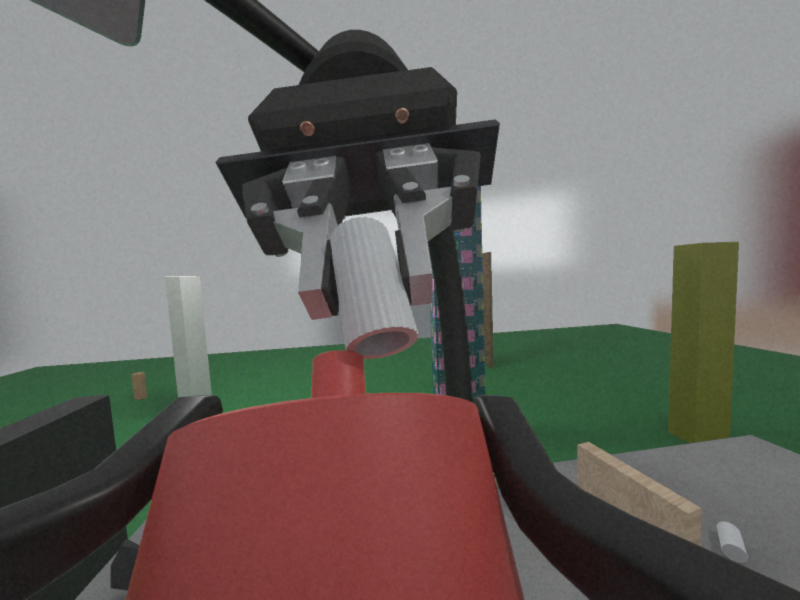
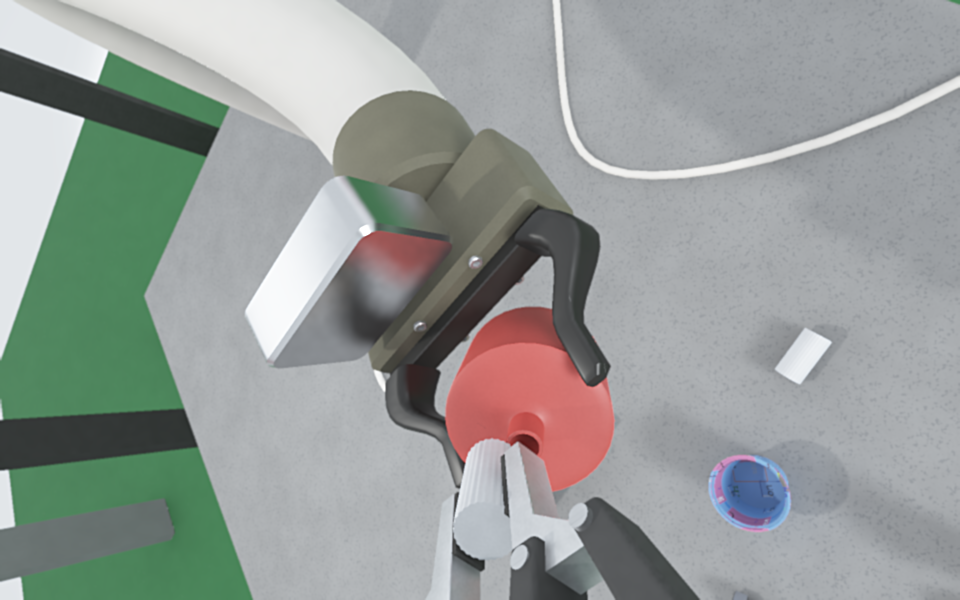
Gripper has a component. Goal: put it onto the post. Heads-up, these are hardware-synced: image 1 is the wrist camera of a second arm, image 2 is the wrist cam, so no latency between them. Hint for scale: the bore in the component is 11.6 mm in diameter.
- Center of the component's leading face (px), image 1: (383, 344)
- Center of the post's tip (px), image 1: (338, 359)
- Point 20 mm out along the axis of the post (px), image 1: (337, 282)
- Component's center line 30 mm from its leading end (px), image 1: (360, 239)
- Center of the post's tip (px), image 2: (524, 447)
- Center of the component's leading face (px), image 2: (493, 463)
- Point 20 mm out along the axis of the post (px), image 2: (518, 492)
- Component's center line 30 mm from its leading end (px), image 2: (485, 531)
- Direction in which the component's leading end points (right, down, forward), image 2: [0.09, -0.21, 0.97]
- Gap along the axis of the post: 1 mm
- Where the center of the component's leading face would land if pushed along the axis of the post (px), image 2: (493, 461)
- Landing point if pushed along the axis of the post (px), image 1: (383, 348)
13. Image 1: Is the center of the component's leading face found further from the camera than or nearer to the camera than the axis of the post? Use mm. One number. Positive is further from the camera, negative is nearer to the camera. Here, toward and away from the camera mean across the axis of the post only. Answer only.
-4
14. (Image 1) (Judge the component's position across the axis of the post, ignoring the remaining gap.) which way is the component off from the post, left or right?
right
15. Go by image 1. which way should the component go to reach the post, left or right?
left
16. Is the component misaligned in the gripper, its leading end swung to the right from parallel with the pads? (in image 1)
Yes
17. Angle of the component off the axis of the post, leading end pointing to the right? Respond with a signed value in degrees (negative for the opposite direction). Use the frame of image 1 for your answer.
6
